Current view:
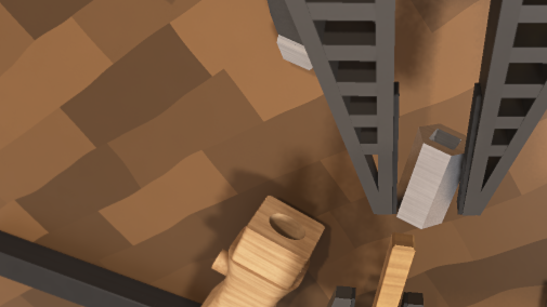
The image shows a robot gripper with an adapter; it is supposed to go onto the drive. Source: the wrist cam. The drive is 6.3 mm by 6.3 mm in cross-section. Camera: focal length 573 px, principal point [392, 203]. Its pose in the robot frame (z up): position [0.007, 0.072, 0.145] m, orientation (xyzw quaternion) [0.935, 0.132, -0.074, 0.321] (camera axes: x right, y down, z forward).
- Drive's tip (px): [404, 239]
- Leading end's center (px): [416, 211]
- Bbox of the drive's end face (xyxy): [394, 231, 414, 248]
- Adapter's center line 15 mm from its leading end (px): [434, 166]
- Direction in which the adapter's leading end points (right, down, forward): [-0.27, 0.76, 0.59]
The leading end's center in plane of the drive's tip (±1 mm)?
No
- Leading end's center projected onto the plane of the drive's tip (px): [411, 231]
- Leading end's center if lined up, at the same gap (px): [410, 220]
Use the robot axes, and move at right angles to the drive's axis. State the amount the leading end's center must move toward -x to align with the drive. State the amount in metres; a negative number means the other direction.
0.0011
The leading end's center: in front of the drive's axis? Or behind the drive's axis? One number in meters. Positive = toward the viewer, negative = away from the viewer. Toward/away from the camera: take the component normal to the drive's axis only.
-0.0041
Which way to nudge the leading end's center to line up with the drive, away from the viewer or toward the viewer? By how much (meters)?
0.0041 m toward
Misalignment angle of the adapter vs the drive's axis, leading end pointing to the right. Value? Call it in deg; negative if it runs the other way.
-4
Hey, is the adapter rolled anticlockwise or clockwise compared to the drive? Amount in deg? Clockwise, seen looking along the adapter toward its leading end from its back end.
24° clockwise
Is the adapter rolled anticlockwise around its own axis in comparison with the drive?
No
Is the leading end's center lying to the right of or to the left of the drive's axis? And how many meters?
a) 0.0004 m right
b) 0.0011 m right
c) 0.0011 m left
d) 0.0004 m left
b
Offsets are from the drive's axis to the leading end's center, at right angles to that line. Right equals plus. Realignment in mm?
-1.1 mm
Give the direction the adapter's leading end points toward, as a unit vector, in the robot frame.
[-0.06, -1.00, 0.05]
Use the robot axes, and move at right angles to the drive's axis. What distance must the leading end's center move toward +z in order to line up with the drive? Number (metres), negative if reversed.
0.0041
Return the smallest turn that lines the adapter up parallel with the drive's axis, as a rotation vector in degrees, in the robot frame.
[4, 0, 4]
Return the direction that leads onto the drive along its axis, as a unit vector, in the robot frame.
[0.00, -1.00, -0.03]
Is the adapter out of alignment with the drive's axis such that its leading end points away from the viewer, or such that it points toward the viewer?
Toward
